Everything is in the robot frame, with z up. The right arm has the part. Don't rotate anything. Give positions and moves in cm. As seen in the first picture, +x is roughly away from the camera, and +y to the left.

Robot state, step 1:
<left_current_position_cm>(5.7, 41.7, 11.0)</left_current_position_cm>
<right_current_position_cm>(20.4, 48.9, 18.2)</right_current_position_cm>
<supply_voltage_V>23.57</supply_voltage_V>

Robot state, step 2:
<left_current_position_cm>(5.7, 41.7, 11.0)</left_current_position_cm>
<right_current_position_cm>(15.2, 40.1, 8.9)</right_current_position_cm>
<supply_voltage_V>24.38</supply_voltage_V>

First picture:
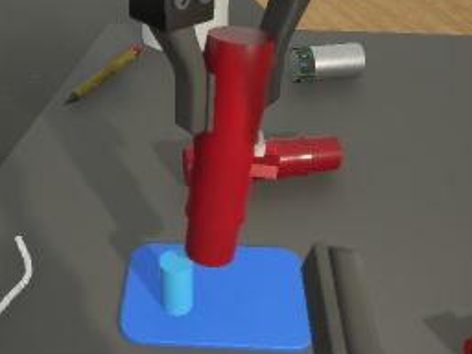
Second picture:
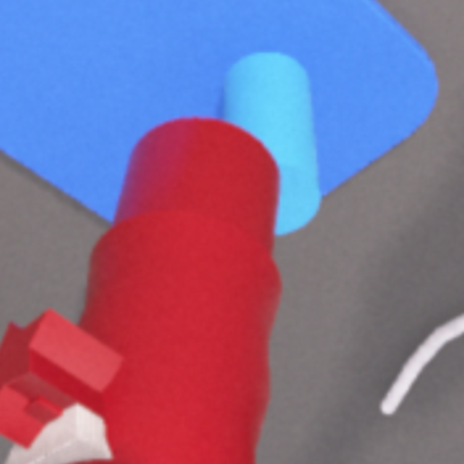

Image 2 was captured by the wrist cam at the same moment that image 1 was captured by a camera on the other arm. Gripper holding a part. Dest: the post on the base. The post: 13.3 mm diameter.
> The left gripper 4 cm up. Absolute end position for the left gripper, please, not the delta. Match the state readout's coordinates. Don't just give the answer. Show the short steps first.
Now at (5.7, 41.7, 11.0)
Move by (0.0, 0.0, 4.0)
x: 5.7 + 0.0 = 5.7
y: 41.7 + 0.0 = 41.7
z: 11.0 + 4.0 = 15.0
Answer: (5.7, 41.7, 15.0)
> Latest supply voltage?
24.38 V
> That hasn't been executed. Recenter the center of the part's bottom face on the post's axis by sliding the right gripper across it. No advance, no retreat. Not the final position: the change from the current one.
(-0.1, 1.3, 0.0)
